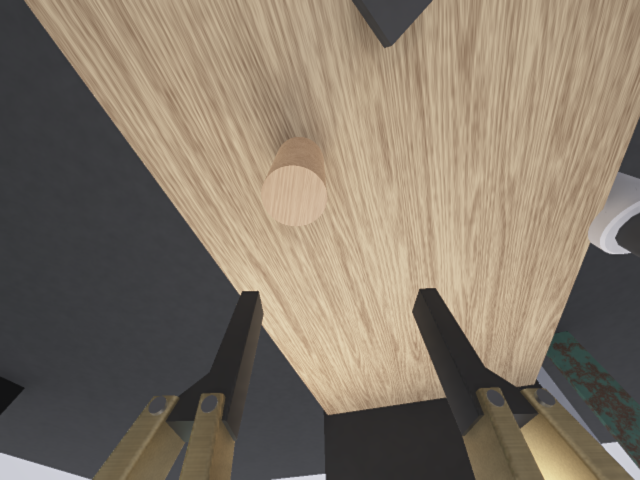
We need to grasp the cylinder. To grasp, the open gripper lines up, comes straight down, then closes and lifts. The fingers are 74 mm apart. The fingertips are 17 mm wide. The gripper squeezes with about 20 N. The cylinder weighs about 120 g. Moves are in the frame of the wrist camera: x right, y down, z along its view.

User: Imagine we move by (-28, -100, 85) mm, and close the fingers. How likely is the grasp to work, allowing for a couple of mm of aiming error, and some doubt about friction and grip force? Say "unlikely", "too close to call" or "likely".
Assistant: too close to call
